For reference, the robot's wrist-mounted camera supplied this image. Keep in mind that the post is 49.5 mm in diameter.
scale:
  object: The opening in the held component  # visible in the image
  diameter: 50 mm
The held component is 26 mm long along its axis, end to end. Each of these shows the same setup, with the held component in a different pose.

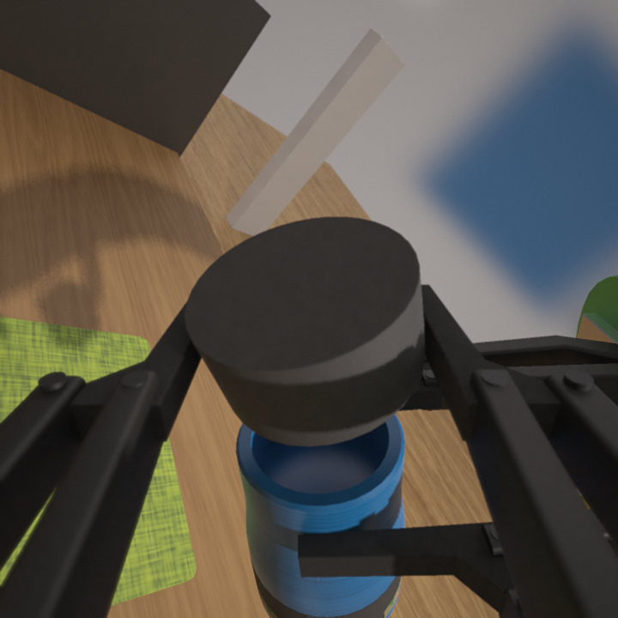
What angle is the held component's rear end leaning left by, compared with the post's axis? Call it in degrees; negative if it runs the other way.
10

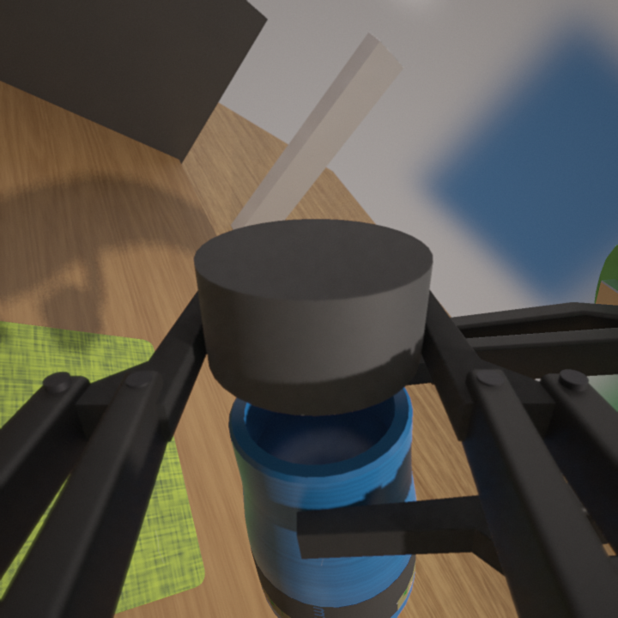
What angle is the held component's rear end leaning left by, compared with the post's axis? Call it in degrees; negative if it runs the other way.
-5

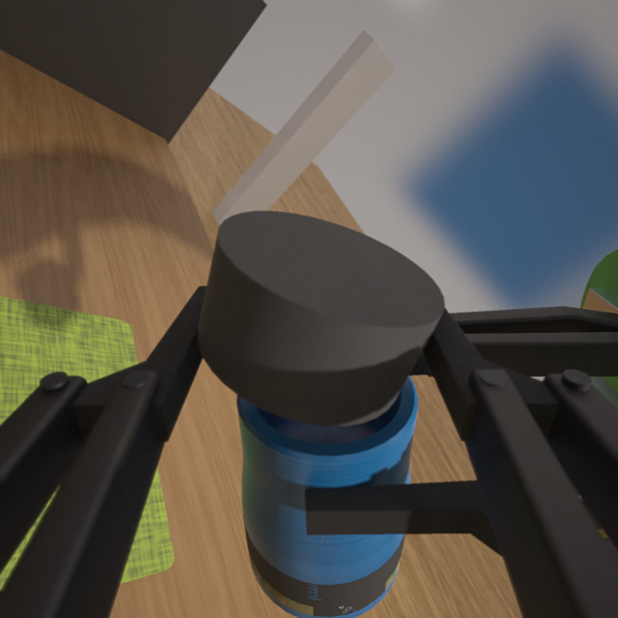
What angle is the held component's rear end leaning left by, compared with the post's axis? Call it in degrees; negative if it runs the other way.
-18

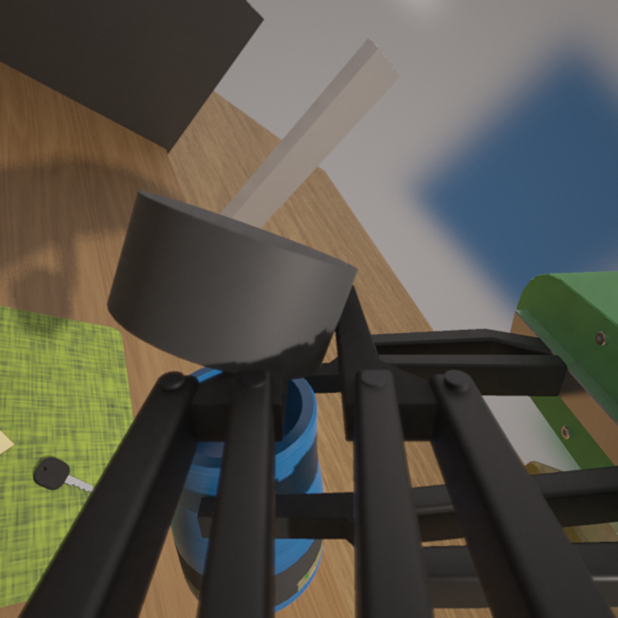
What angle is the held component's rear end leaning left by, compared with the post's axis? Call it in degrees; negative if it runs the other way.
-24

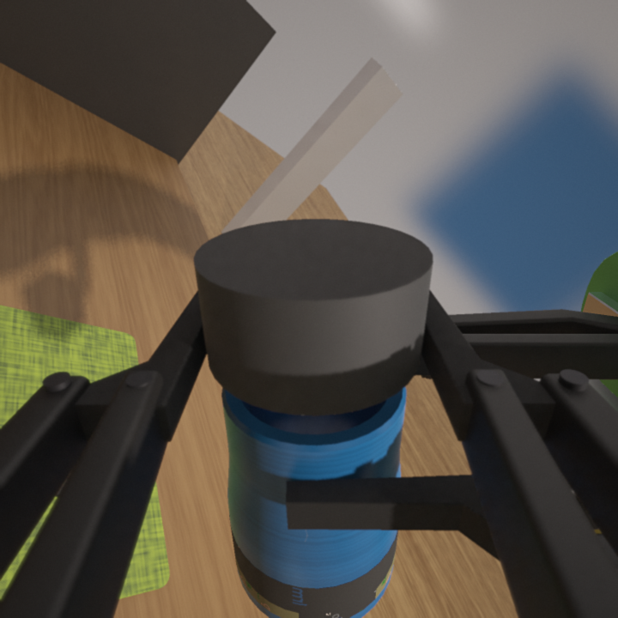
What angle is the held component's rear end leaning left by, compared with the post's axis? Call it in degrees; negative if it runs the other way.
0

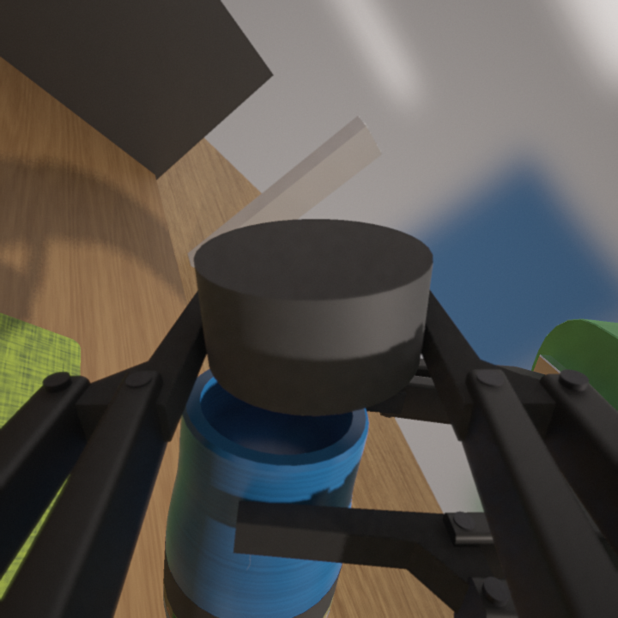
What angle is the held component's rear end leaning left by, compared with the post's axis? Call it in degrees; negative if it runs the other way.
9

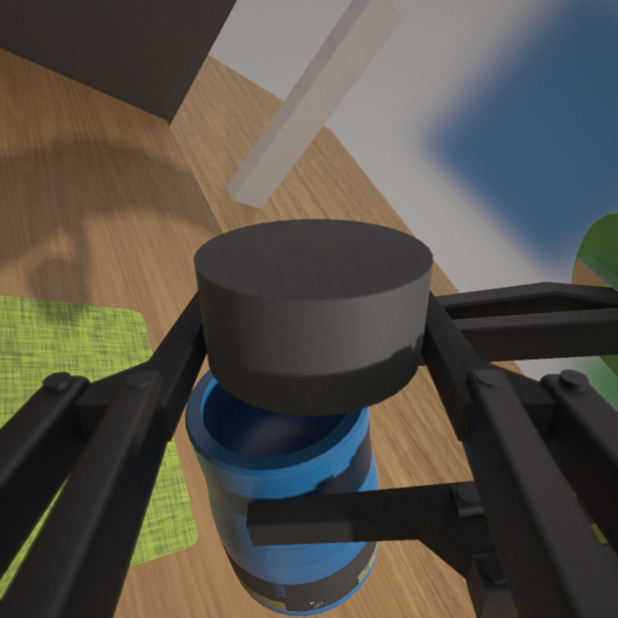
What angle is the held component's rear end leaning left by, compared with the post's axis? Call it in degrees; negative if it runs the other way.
-6

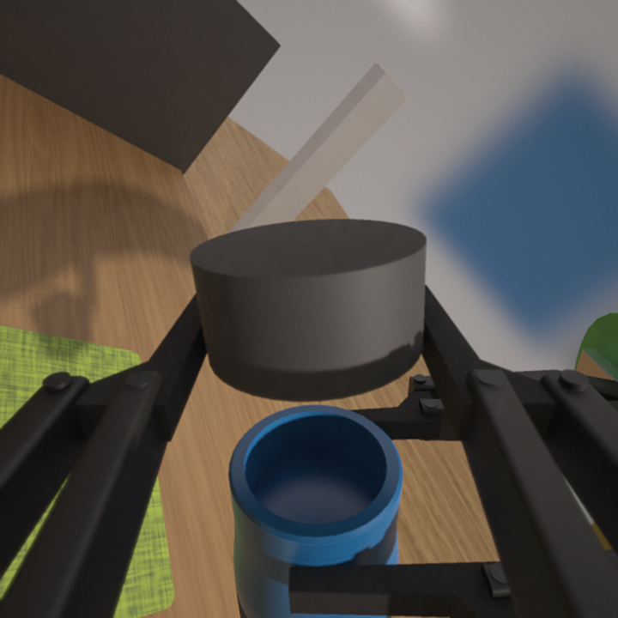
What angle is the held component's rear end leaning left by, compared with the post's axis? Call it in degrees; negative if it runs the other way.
4
